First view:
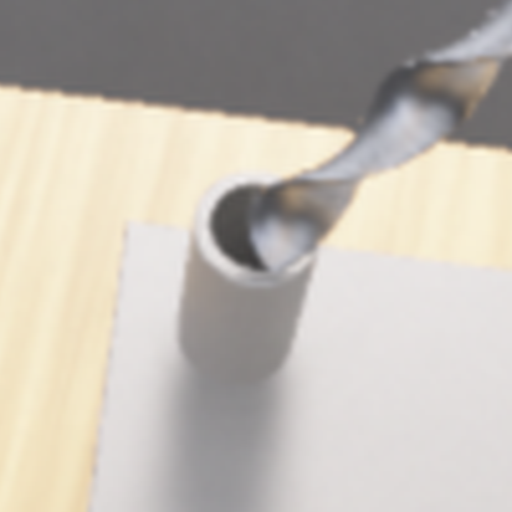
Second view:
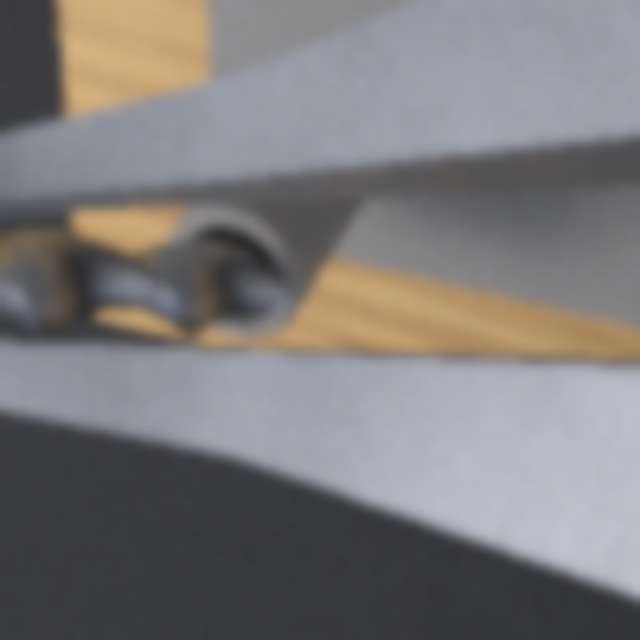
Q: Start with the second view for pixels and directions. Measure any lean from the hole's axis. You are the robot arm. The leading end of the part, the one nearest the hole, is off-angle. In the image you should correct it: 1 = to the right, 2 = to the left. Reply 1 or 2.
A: 2
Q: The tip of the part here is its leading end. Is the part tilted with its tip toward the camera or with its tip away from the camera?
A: It's tilted 21° with its tip away from the camera.
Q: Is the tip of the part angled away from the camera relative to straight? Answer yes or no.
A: yes
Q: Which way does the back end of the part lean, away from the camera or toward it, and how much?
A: Toward the camera, 21 degrees.
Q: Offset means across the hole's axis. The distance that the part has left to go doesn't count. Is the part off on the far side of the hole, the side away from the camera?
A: No
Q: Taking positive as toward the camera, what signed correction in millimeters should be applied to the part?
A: -2 mm
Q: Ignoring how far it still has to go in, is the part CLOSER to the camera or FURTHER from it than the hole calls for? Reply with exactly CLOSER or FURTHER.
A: CLOSER
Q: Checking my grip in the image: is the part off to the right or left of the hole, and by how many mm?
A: Right, 2 mm
